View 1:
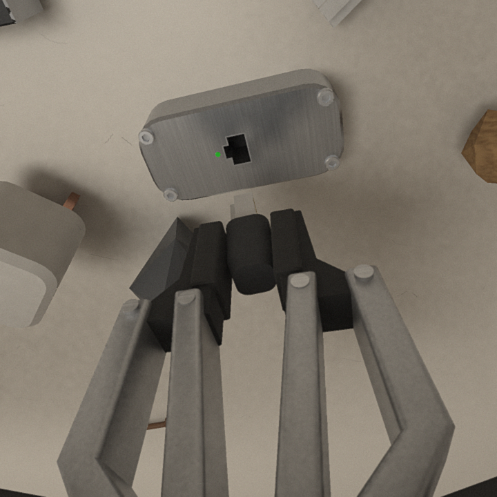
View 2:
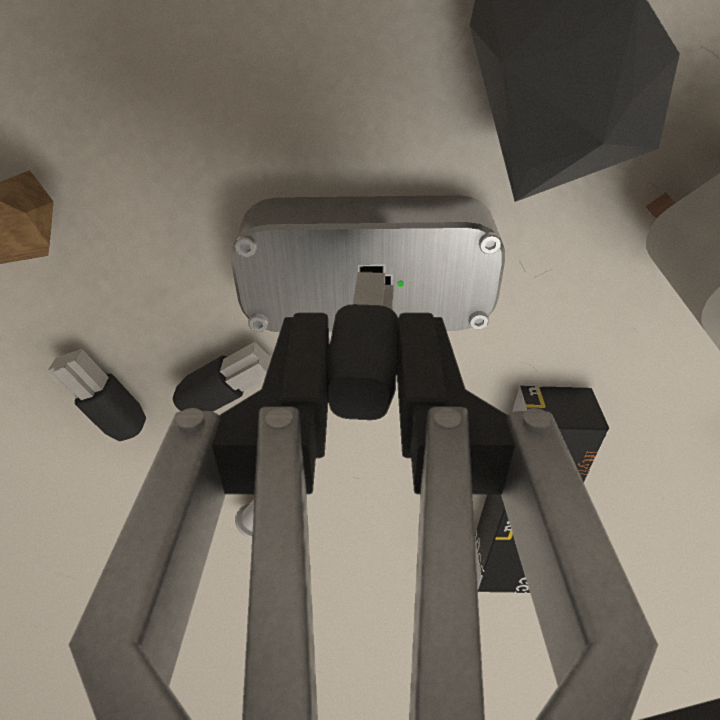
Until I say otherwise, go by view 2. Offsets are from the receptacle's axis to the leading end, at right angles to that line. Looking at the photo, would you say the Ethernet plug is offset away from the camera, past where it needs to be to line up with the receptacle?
No

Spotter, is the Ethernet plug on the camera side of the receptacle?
Yes

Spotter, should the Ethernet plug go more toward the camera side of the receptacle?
No

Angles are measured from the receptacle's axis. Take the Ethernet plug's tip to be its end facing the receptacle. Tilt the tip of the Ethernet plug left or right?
Left
